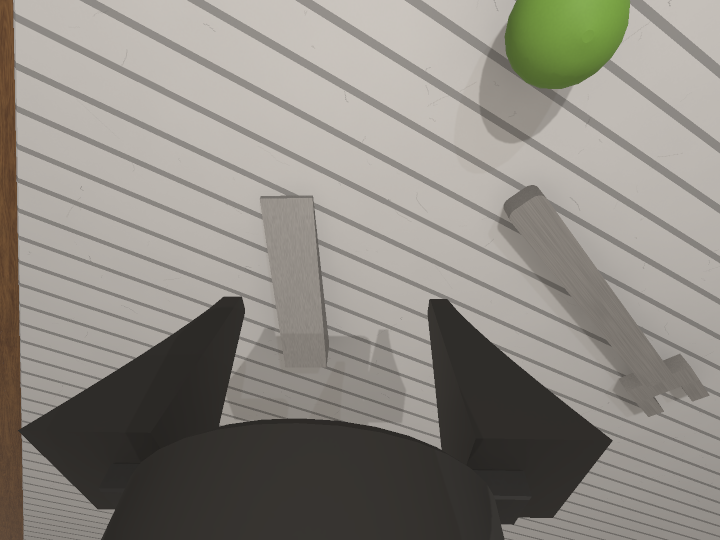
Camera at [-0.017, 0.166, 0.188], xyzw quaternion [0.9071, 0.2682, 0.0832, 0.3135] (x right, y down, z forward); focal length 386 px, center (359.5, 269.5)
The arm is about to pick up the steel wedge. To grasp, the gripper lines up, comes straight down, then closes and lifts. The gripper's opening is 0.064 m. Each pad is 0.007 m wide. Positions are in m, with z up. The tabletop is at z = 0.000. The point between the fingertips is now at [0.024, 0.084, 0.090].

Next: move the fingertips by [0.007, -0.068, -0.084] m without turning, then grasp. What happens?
It's held firmly, and lifts cleanly.

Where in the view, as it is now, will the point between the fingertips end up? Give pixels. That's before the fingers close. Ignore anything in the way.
[298, 283]
